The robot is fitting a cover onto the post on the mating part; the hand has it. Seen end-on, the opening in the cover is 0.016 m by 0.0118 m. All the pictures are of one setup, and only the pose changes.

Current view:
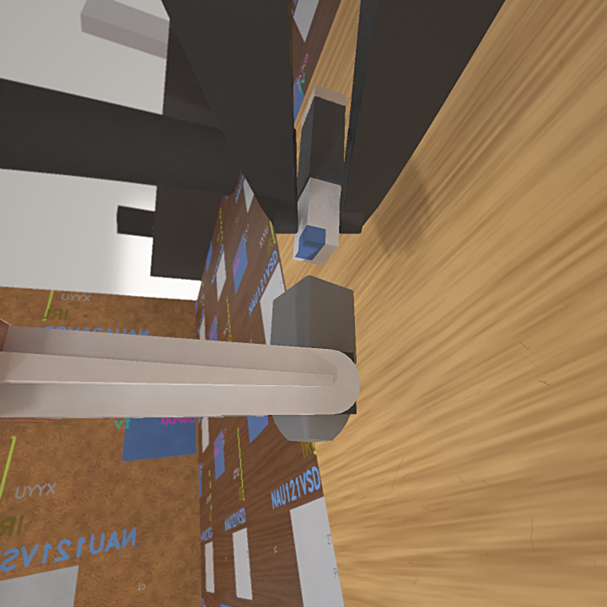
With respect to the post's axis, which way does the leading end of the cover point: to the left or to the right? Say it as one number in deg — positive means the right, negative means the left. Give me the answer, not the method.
-2.3
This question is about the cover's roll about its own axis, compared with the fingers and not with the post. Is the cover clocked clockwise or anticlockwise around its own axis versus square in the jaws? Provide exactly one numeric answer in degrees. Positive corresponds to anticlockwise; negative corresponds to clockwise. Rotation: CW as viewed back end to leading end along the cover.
-13.3
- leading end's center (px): (312, 295)
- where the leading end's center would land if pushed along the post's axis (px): (314, 253)

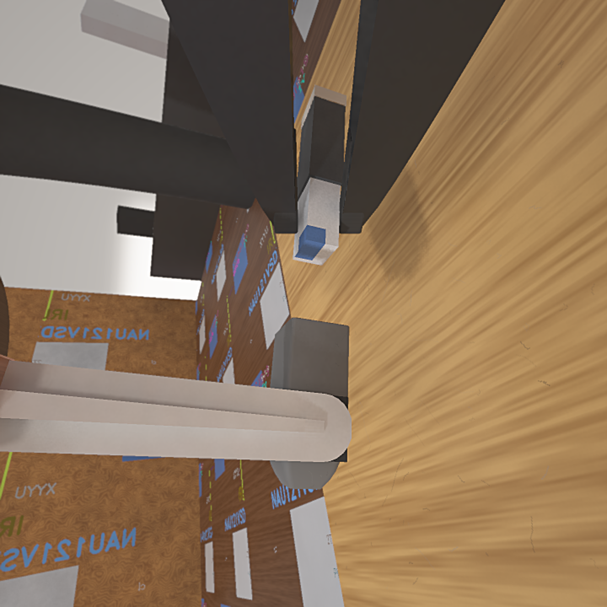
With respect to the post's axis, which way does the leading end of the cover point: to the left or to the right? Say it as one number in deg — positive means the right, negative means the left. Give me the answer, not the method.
0.0
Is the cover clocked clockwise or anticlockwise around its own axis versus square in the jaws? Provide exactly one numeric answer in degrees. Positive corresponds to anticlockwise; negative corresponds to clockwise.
0.0
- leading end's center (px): (310, 330)
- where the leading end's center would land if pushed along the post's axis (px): (314, 253)

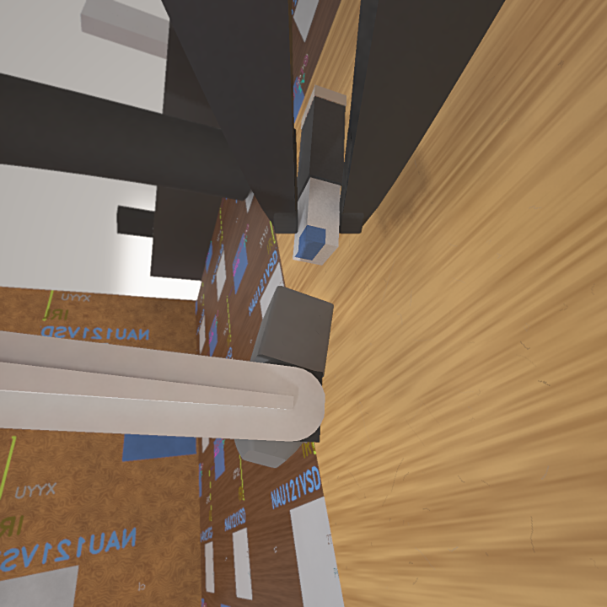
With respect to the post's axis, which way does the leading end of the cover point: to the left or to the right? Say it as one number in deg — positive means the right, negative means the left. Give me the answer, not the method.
6.3
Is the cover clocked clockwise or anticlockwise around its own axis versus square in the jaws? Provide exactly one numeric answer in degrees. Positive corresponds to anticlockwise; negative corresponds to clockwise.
3.0
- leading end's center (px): (295, 314)
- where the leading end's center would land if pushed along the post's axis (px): (300, 250)

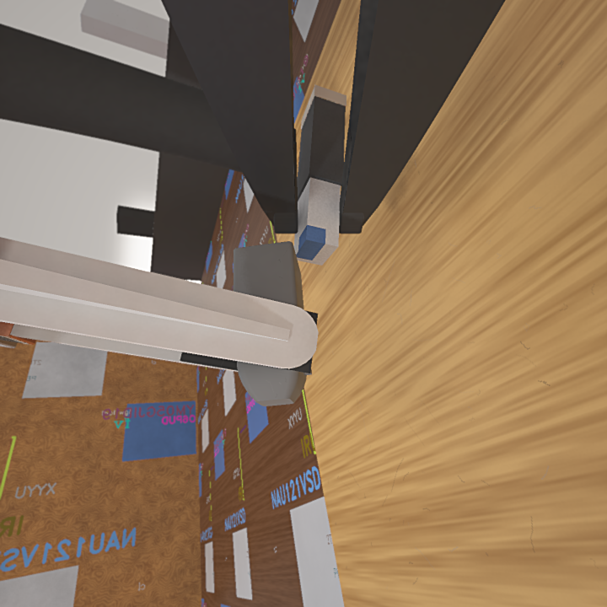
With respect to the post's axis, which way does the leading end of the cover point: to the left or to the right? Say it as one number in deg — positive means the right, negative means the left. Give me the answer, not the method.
-7.6
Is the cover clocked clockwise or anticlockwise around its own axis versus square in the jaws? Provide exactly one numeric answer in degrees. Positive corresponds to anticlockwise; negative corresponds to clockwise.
23.7
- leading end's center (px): (269, 262)
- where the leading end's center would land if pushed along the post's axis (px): (271, 244)

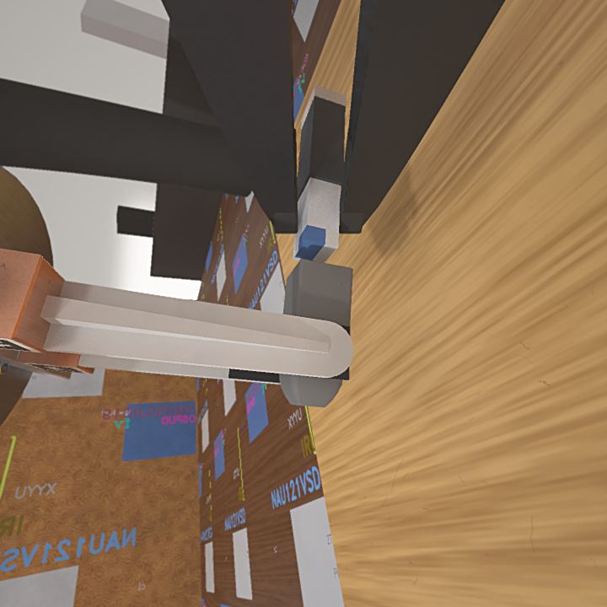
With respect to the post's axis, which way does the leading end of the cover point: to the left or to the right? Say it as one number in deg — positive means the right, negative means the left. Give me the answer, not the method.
1.3
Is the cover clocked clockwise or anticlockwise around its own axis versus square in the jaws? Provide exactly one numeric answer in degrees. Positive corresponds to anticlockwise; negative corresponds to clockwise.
0.0
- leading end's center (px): (317, 273)
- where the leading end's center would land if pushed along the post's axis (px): (318, 259)

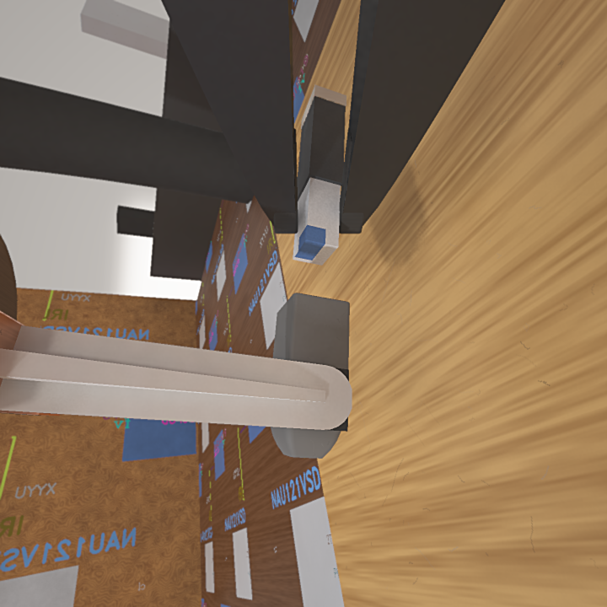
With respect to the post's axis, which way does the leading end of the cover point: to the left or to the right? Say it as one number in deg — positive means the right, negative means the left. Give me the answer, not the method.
0.0
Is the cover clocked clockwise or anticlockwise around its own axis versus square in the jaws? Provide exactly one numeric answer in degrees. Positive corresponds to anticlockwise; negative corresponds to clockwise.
0.0
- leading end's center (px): (311, 307)
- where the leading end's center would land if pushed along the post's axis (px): (314, 253)

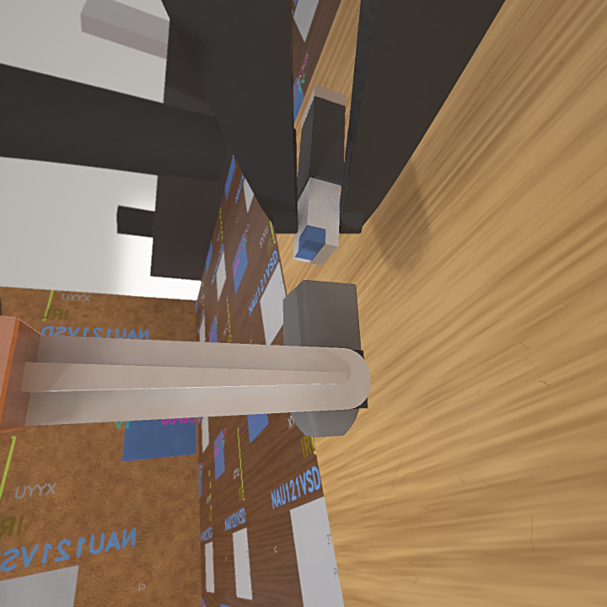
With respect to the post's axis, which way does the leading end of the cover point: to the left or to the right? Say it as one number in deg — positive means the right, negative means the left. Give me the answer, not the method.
-5.5
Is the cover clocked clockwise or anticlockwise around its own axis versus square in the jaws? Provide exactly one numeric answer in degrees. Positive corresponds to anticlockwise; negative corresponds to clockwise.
3.5
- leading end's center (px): (317, 292)
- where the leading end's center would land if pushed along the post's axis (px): (319, 254)

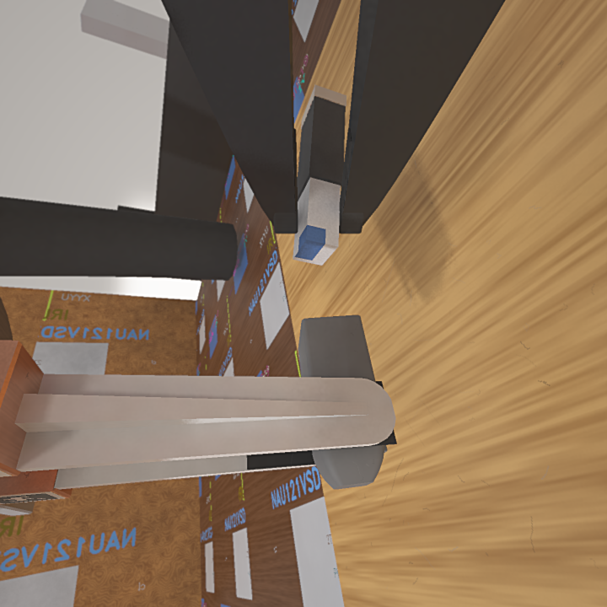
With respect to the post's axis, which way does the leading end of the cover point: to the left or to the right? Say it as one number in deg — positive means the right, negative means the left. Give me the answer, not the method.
-10.5
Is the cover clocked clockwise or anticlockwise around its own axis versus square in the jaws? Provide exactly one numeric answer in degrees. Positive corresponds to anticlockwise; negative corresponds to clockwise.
13.6
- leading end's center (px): (327, 333)
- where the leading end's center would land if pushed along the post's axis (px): (330, 257)
